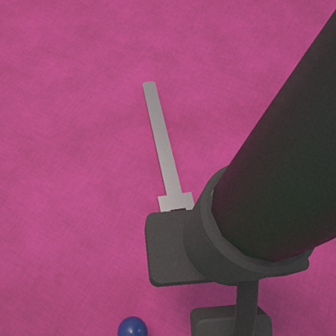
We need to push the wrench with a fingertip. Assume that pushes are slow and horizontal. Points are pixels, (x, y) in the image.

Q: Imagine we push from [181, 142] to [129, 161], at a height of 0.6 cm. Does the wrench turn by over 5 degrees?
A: Yes
